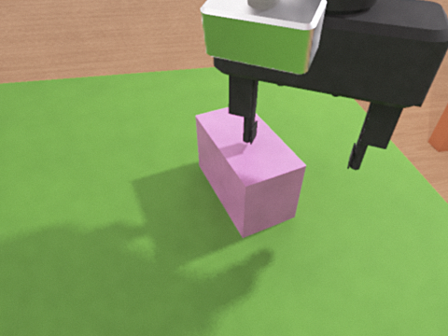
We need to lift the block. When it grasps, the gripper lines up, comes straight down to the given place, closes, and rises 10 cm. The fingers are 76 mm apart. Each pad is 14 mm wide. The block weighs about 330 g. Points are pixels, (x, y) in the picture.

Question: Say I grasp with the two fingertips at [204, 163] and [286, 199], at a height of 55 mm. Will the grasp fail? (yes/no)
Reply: yes
